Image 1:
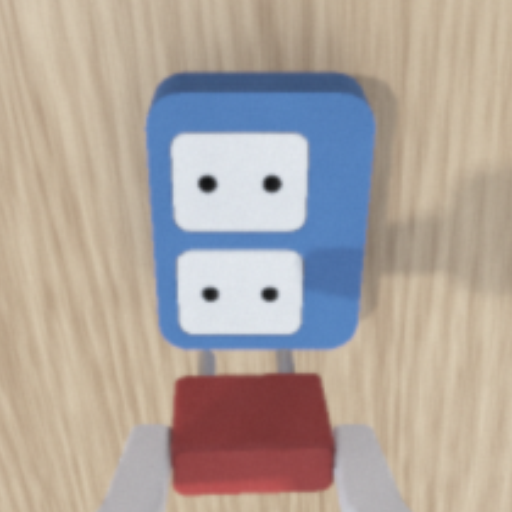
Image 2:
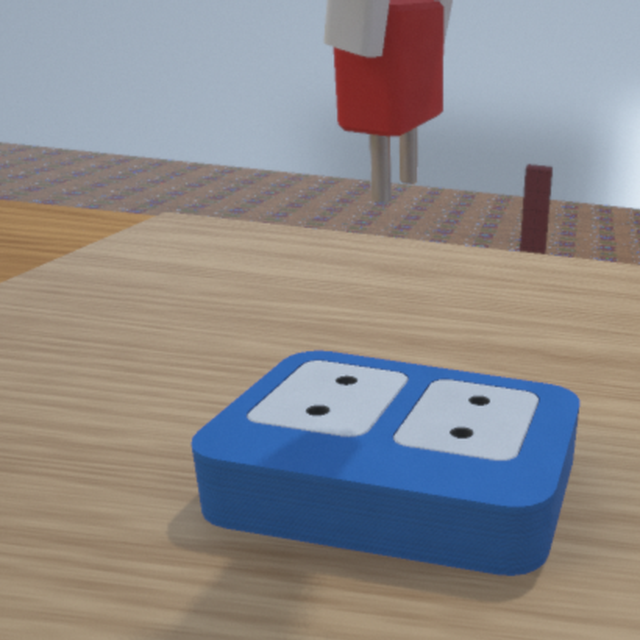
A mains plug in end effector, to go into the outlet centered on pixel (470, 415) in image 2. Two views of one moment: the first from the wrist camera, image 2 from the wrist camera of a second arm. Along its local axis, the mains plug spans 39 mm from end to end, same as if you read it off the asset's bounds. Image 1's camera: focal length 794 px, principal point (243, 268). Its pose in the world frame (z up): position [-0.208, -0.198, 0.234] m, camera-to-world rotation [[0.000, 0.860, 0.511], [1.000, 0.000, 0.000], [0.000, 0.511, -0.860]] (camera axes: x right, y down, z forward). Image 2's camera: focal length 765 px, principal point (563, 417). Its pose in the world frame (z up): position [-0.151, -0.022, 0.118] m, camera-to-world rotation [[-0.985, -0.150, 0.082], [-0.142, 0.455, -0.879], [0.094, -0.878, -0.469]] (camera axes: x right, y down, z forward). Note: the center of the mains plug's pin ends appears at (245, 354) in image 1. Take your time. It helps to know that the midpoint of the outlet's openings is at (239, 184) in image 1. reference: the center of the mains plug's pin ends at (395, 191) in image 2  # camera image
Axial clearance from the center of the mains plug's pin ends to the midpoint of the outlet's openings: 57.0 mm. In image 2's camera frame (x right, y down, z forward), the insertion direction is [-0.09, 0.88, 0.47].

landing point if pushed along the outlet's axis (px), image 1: (245, 242)
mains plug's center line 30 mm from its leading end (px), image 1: (251, 440)
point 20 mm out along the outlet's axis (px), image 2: (473, 347)
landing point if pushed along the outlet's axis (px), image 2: (397, 407)
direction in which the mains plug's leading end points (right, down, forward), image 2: [-0.09, 0.86, 0.51]
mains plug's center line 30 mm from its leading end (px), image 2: (392, 50)

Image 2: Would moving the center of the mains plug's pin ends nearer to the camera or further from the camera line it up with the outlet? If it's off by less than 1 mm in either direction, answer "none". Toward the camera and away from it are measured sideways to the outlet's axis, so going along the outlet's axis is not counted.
nearer

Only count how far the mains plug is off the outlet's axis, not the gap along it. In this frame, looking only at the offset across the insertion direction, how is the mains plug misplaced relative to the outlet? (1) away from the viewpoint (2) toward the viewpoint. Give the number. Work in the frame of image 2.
1

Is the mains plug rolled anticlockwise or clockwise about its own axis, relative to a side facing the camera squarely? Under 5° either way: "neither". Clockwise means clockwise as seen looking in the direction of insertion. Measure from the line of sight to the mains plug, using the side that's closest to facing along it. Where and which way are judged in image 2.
clockwise

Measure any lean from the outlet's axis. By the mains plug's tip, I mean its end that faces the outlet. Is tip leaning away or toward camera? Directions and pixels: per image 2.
away
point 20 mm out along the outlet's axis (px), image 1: (239, 214)
